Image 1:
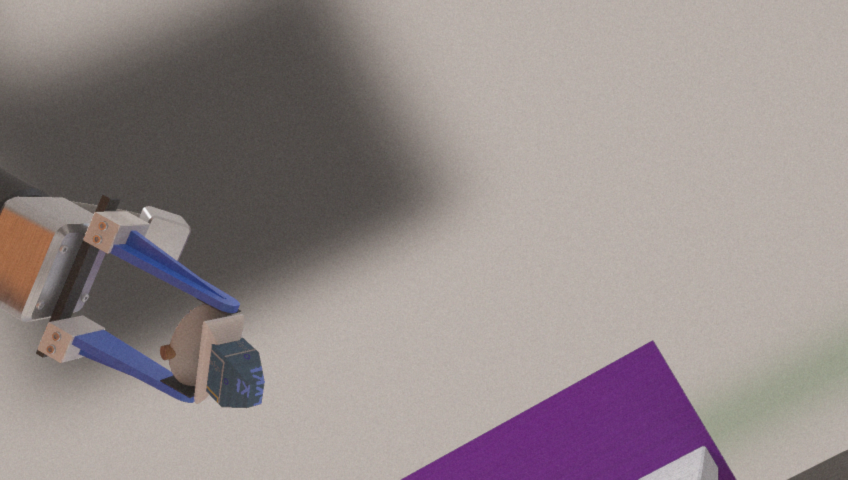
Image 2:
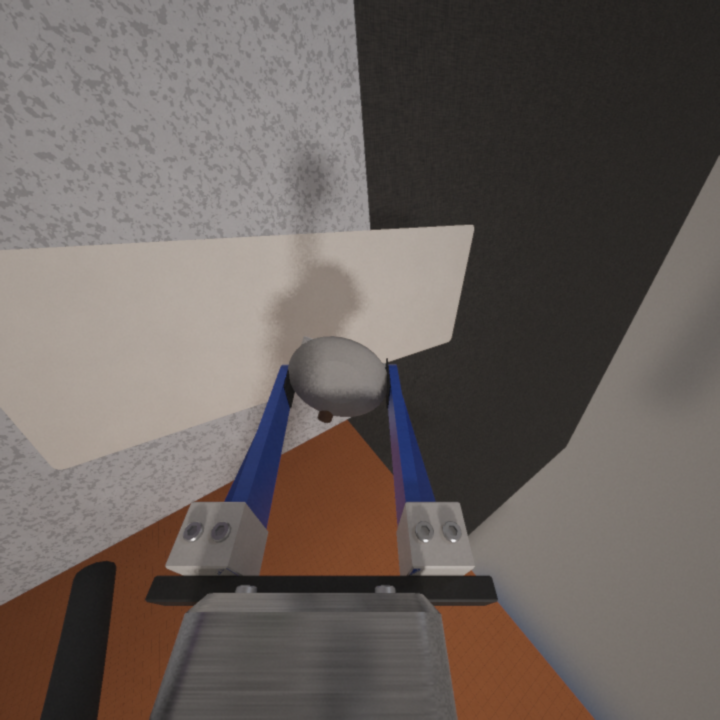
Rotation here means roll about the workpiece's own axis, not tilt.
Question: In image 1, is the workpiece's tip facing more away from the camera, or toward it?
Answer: Toward
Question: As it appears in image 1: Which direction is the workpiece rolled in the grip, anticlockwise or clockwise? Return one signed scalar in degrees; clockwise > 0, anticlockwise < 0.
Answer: -19
